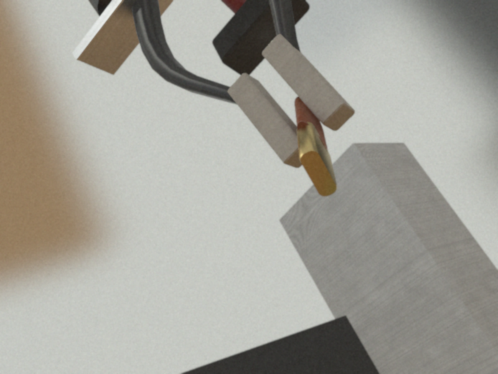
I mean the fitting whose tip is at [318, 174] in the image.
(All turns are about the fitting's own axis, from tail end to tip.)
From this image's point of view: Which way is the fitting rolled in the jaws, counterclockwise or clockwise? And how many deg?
clockwise, 18°
